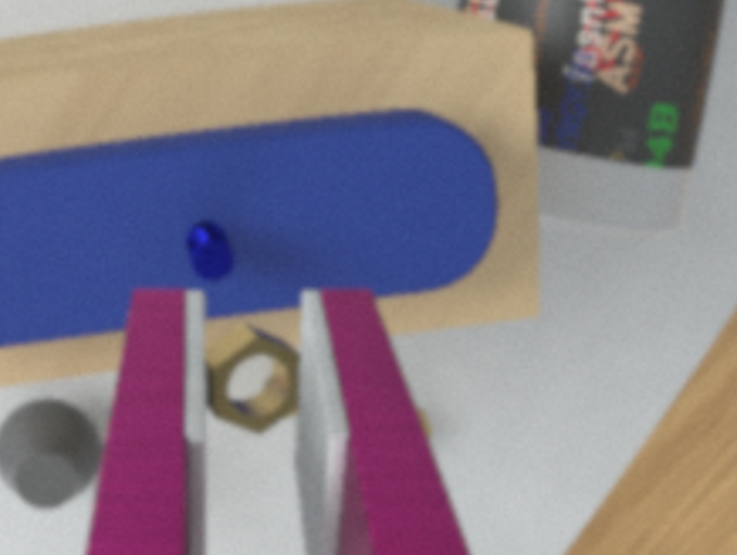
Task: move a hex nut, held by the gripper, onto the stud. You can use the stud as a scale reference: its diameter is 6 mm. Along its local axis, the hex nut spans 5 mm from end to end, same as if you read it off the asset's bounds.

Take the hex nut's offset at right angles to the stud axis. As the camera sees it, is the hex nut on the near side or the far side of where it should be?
the far side

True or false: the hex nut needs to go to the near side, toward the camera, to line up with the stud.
True
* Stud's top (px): [213, 261]
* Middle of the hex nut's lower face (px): [243, 370]
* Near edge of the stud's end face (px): [206, 241]
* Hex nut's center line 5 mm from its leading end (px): [258, 386]
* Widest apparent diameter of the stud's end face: 44 px
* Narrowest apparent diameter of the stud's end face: 41 px
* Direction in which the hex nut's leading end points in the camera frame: [-0.29, -0.36, 0.89]
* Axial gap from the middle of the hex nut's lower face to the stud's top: 0.0337 m
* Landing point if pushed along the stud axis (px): [214, 279]
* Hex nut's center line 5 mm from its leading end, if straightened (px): [248, 387]
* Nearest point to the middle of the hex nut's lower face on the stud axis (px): [242, 348]
